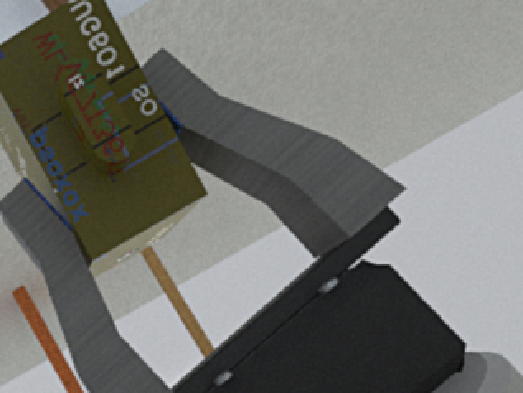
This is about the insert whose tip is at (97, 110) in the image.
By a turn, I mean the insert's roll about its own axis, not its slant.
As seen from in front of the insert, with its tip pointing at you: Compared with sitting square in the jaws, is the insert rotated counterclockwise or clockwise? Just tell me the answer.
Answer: Clockwise
